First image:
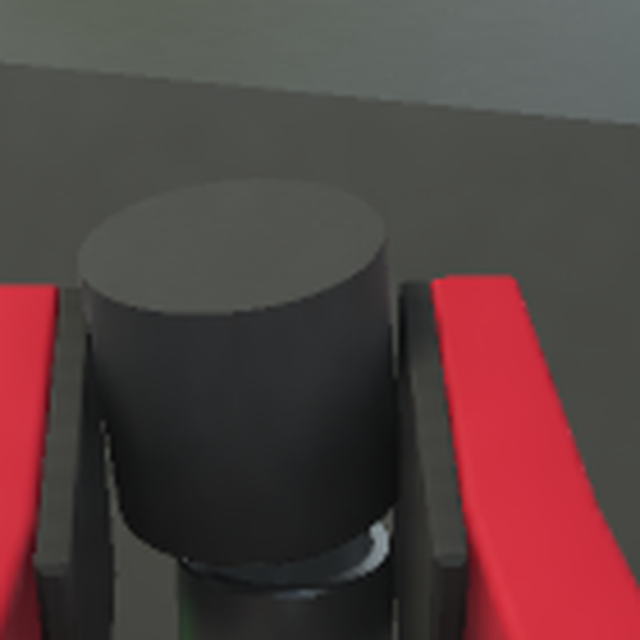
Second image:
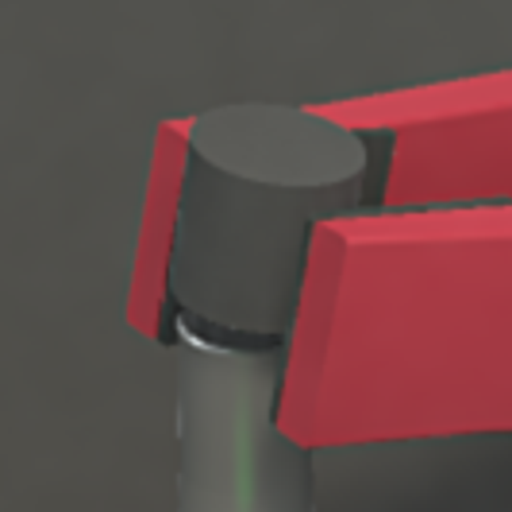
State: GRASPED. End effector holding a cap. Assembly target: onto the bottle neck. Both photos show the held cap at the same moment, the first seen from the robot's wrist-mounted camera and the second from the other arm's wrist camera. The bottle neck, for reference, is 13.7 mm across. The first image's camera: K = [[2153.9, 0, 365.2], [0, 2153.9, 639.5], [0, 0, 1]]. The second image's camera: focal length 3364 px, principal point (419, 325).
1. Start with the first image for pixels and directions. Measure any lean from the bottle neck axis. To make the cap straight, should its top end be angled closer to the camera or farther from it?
It should be angled farther from the camera.
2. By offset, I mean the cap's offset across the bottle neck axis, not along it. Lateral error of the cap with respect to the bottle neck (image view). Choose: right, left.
Left
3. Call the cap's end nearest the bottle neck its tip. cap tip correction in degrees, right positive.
-4.8
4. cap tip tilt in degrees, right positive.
4.8
